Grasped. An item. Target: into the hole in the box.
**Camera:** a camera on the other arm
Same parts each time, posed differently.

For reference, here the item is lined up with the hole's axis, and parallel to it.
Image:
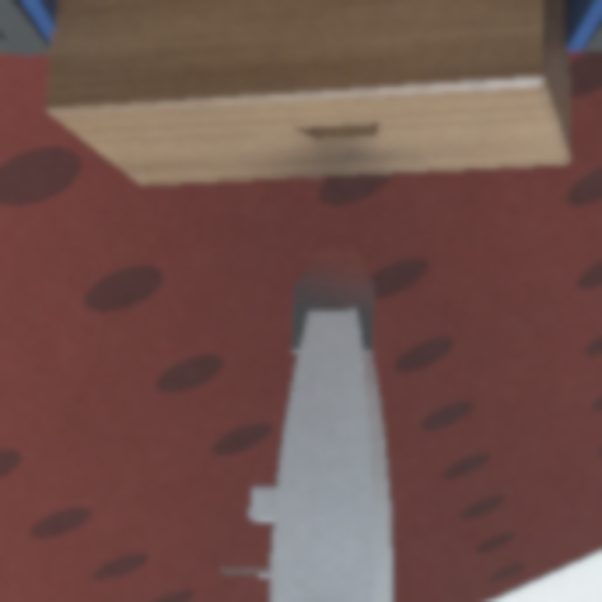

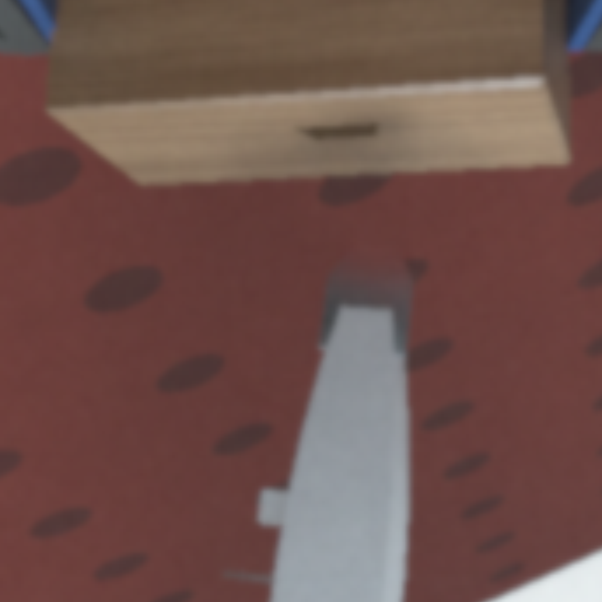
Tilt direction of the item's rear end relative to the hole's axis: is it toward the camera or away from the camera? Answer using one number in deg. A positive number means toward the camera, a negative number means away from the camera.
-2.0

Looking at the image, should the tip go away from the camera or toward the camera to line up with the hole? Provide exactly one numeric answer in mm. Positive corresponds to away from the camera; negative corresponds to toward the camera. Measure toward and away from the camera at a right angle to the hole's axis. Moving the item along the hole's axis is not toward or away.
8.6

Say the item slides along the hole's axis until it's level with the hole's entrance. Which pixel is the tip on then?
[380, 97]

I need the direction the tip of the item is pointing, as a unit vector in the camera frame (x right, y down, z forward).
[0.12, -0.97, 0.20]

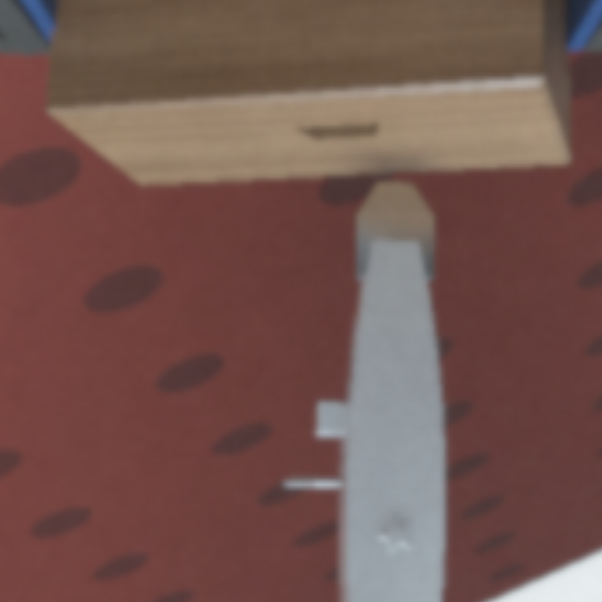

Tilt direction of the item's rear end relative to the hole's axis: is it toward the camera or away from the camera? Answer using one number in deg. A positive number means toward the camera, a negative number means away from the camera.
0.0

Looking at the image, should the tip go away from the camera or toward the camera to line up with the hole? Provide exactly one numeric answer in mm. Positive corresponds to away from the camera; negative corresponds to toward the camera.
-6.8

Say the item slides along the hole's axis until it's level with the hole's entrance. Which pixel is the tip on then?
[394, 156]

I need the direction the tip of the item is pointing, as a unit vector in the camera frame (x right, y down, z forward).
[0.03, -0.97, 0.24]

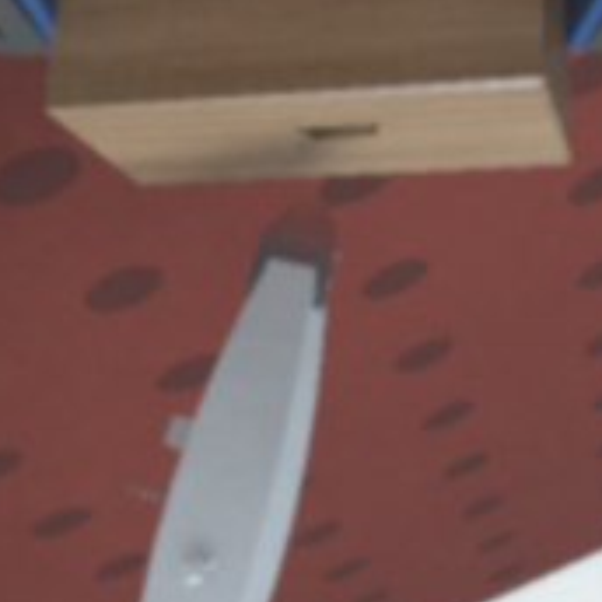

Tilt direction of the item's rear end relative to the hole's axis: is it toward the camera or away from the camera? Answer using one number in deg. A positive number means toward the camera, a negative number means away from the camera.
-2.9

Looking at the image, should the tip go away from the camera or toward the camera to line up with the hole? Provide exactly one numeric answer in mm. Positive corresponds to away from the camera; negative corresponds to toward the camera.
1.1

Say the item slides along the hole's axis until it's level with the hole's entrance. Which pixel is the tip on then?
[317, 127]

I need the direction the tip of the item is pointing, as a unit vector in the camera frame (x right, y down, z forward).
[0.27, -0.95, 0.18]

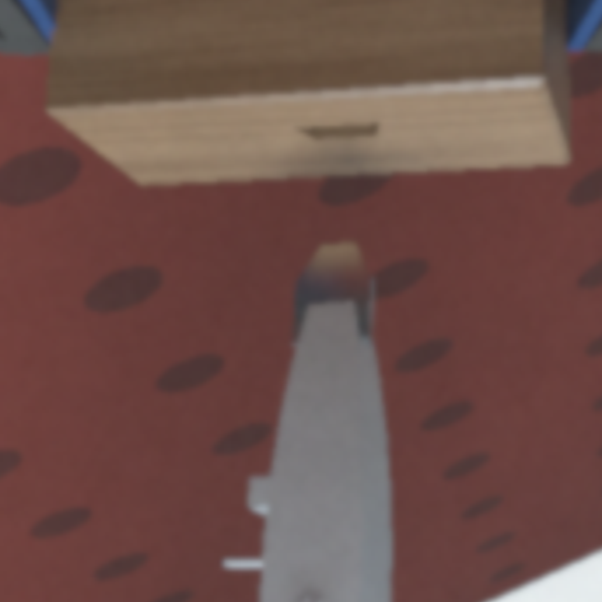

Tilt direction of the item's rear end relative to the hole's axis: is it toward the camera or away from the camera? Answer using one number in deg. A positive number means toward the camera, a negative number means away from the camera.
6.8

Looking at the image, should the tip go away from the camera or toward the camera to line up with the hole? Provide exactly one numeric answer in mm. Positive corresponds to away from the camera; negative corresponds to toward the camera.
-1.8

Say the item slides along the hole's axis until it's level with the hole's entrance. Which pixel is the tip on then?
[342, 138]

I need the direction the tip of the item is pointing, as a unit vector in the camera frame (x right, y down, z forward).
[0.05, -0.93, 0.35]

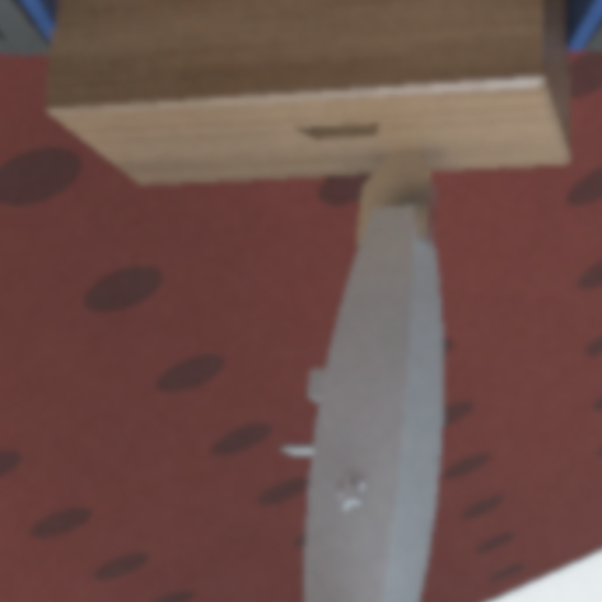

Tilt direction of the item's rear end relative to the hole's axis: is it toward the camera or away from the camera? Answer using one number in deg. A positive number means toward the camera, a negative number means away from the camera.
6.0

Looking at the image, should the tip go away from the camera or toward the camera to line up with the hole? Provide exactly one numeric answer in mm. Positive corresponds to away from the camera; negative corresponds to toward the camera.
-5.3

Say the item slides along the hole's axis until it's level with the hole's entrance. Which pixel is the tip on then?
[408, 151]

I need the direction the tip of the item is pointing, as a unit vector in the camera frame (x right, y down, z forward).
[0.12, -0.93, 0.34]

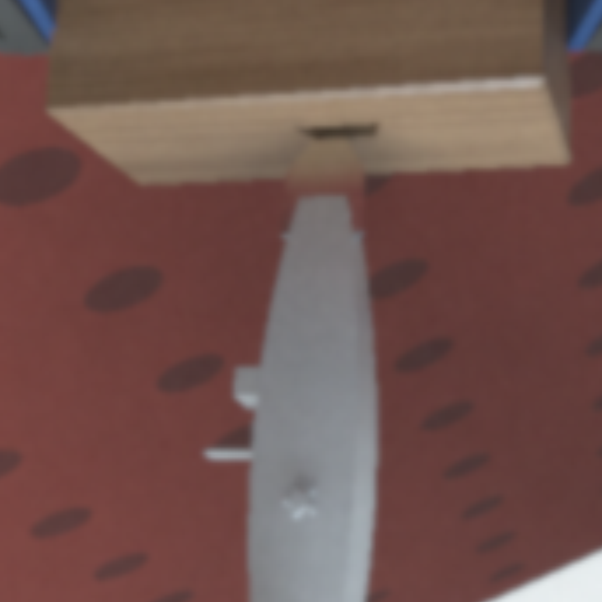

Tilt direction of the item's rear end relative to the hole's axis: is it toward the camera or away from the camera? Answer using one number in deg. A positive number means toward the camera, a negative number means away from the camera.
6.6

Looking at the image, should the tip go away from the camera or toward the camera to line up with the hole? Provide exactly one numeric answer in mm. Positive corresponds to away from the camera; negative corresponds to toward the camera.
1.4

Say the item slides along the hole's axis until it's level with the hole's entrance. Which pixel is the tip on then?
[331, 126]

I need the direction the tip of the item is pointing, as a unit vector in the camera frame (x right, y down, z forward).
[0.06, -0.93, 0.35]

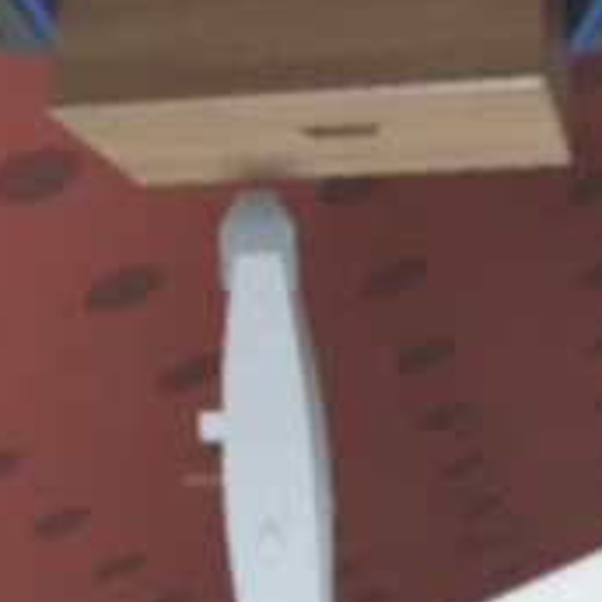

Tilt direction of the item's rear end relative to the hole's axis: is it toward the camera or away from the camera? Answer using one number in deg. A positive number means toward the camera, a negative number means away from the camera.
-19.1

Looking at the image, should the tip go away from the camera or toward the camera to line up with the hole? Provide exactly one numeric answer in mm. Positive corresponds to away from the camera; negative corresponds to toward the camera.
-8.7

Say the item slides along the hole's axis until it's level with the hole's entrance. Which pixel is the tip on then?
[258, 160]

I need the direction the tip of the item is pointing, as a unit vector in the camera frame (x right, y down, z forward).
[-0.07, -0.99, -0.09]
